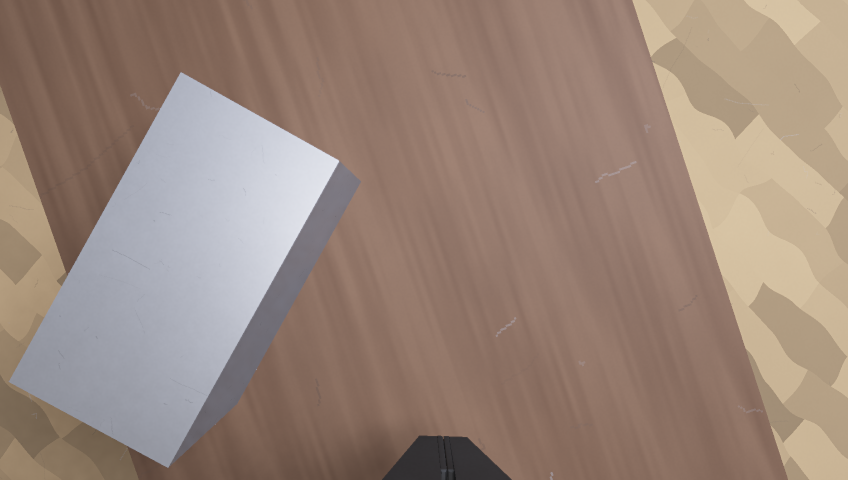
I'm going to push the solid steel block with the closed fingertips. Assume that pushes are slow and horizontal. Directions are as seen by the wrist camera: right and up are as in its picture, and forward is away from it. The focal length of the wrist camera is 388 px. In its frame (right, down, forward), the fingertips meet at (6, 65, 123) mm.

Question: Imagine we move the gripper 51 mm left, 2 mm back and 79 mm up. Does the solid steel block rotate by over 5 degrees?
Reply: Yes.
